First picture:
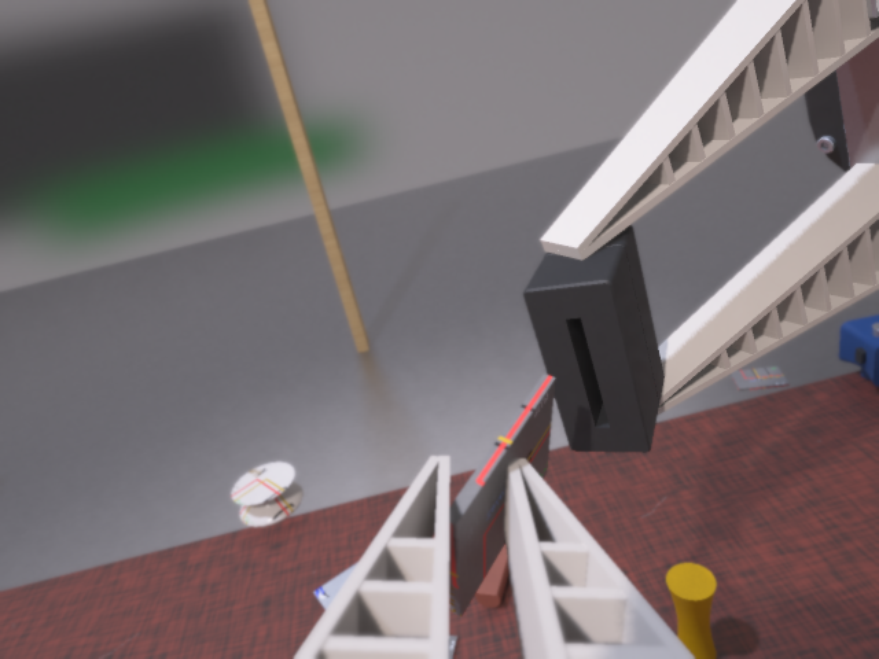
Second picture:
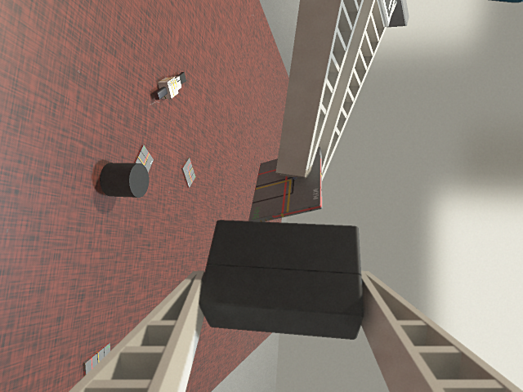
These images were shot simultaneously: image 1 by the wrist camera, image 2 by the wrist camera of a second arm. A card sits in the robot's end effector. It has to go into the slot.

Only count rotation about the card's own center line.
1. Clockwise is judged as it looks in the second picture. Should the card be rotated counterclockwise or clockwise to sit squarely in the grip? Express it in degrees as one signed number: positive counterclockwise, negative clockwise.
4

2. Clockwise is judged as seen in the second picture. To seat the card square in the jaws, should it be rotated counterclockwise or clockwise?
counterclockwise

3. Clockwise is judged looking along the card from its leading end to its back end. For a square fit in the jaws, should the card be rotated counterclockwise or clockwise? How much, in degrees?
counterclockwise, 4 deg

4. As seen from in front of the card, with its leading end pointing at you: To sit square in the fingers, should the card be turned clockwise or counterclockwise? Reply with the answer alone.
counterclockwise
